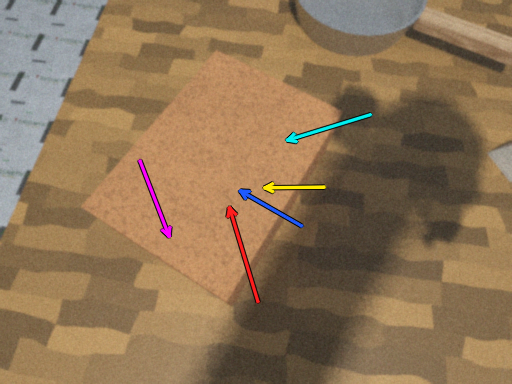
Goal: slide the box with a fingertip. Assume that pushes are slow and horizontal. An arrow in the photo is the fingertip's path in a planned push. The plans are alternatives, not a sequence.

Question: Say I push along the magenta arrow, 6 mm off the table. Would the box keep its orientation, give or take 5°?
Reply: No.

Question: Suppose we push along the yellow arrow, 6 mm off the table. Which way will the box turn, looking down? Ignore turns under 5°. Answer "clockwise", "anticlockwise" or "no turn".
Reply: no turn

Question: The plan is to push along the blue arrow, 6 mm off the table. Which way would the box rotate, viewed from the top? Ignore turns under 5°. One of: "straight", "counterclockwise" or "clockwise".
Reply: straight
